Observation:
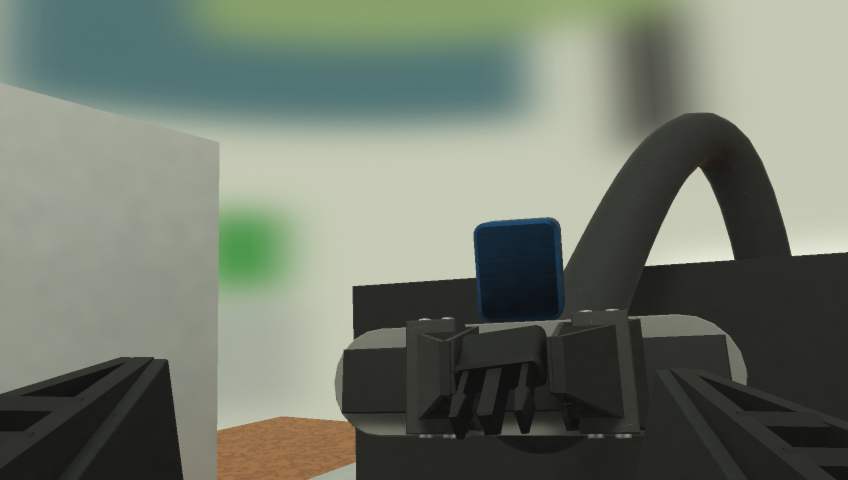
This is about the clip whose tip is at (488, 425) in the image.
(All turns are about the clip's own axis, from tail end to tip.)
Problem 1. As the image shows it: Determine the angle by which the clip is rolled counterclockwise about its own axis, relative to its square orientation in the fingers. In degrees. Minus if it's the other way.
8
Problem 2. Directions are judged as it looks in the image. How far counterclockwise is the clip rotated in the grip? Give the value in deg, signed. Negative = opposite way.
8
